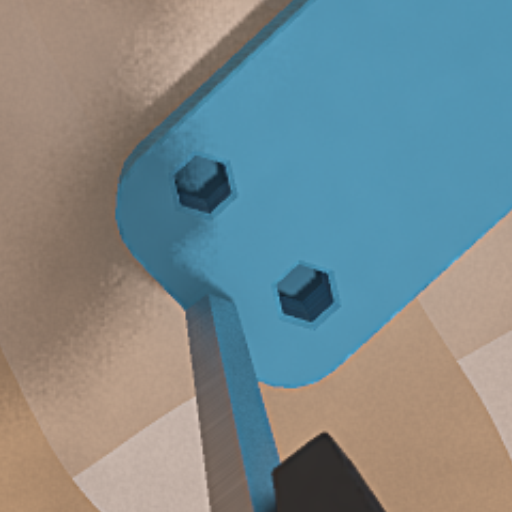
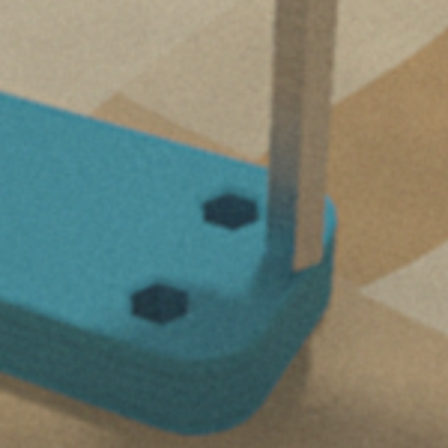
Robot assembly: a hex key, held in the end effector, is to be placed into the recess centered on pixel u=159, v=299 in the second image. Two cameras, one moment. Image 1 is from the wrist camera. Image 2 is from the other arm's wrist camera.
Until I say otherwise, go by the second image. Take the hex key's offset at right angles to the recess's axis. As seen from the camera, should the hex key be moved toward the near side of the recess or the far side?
near
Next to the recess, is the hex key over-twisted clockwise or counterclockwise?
clockwise
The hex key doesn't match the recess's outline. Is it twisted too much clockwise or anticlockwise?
clockwise
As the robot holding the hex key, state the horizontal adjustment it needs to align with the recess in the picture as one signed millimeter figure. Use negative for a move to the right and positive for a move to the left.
+20.2 mm
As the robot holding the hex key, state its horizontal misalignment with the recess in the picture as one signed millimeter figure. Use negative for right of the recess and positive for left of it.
-20.2 mm
